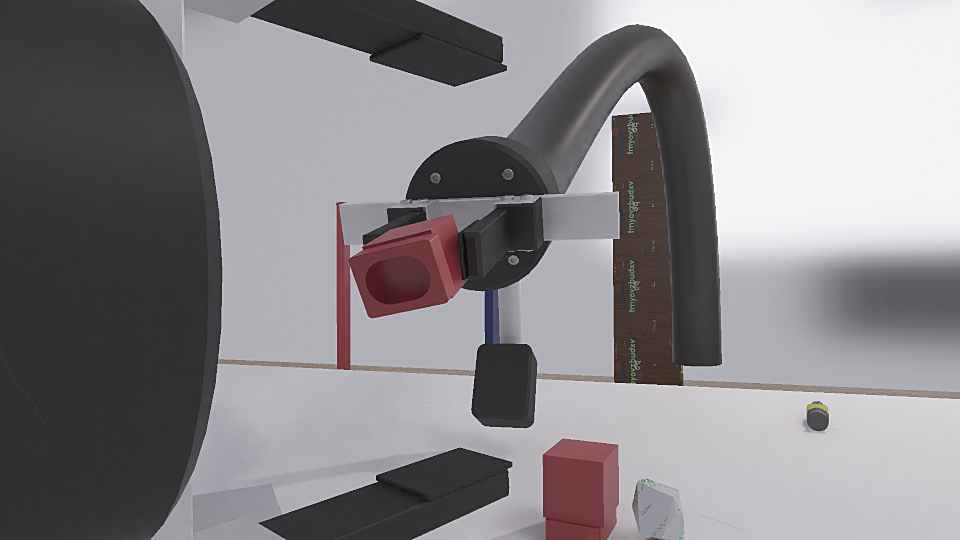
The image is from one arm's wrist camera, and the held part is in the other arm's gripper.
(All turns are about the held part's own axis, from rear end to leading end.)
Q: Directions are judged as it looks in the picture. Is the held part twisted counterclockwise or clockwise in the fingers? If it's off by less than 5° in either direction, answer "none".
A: counterclockwise
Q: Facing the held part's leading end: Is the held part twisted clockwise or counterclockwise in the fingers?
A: counterclockwise
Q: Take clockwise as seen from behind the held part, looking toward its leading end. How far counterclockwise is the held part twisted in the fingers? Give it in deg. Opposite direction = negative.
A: -12
